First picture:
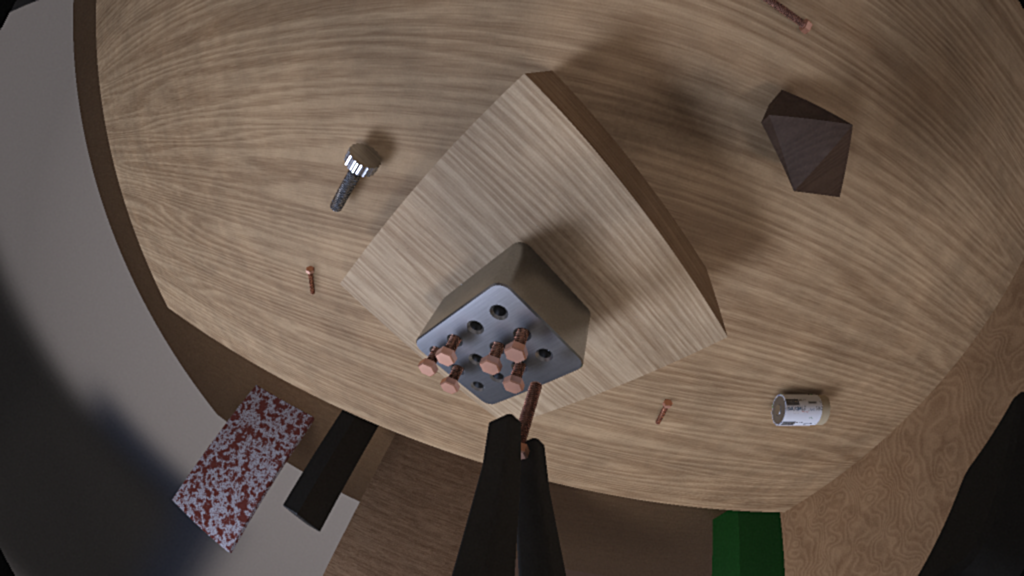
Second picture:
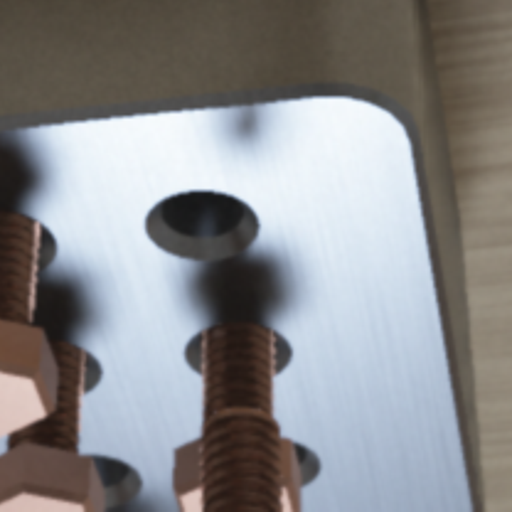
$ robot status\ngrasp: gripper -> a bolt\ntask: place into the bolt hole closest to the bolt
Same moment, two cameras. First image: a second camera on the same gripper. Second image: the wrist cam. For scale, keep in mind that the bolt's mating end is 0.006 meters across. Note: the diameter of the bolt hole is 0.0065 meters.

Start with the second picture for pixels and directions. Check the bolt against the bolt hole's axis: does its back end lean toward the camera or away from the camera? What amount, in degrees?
Away, 2 deg
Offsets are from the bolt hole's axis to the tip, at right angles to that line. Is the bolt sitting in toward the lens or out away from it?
out
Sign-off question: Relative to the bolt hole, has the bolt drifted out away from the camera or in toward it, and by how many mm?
Out away from the camera, 2.6 mm
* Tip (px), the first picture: x=536, y=384
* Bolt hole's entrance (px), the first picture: x=544, y=355
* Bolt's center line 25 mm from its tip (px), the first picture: x=522, y=429
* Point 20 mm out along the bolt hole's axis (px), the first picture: x=535, y=386
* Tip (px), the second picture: x=240, y=427
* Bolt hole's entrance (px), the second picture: x=202, y=225
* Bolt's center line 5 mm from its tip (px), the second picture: x=241, y=489
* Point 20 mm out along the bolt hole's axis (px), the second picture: x=197, y=454
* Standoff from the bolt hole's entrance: 16.1 mm
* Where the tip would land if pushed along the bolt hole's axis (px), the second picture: x=241, y=246
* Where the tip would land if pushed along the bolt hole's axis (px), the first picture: x=542, y=360
